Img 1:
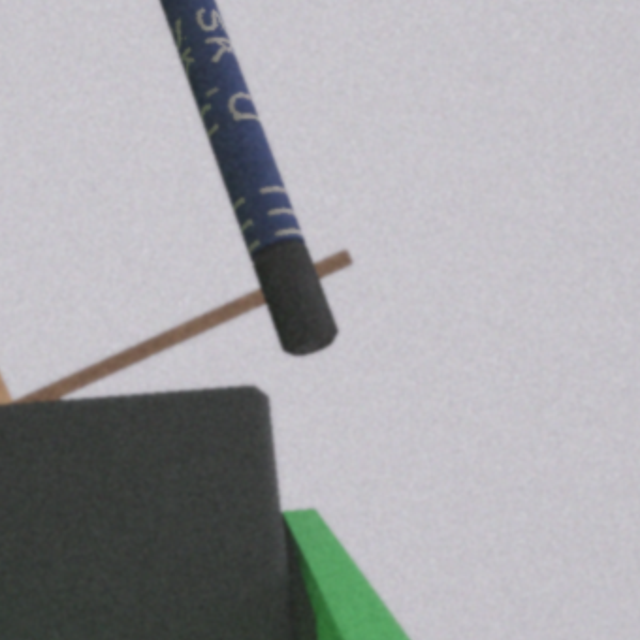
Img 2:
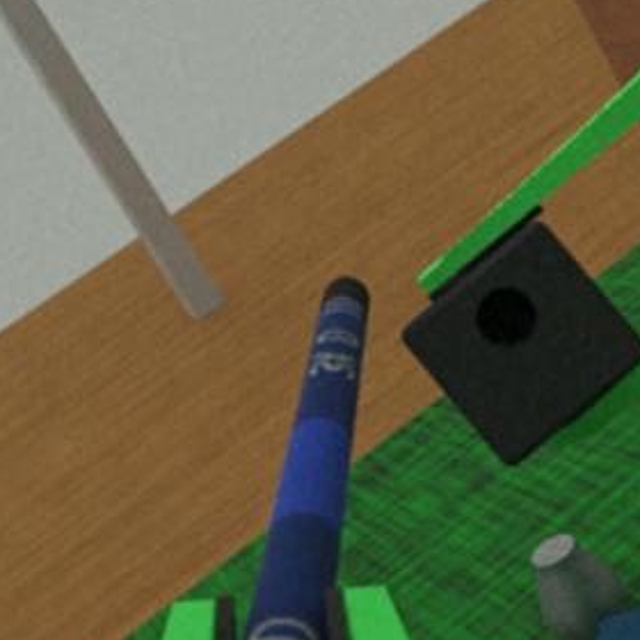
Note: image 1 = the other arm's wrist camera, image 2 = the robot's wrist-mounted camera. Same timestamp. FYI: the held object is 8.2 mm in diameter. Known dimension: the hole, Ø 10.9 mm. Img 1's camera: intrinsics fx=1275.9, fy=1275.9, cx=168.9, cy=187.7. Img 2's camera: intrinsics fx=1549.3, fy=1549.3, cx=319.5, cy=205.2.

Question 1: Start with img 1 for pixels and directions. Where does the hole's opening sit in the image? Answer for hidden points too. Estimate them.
[170, 410]
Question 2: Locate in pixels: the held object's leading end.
[312, 347]
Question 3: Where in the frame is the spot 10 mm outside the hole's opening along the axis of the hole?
[163, 327]
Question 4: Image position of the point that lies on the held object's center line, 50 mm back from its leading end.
[203, 45]
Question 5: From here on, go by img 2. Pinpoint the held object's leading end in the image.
[346, 297]
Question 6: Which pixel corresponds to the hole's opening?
[506, 317]
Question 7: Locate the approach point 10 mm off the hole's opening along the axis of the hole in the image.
[508, 319]
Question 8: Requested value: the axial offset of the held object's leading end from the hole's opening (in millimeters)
9.7 mm
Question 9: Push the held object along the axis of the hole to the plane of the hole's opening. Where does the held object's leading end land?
[350, 296]
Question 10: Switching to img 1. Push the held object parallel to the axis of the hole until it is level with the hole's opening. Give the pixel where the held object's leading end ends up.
[321, 419]
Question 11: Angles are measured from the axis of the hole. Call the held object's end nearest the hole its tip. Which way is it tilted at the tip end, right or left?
right
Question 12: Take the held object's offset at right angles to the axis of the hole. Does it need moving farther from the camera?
No.
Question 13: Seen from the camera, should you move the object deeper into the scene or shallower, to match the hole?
Shallower
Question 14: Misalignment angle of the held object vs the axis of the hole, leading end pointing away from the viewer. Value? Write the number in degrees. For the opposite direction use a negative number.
-6.7
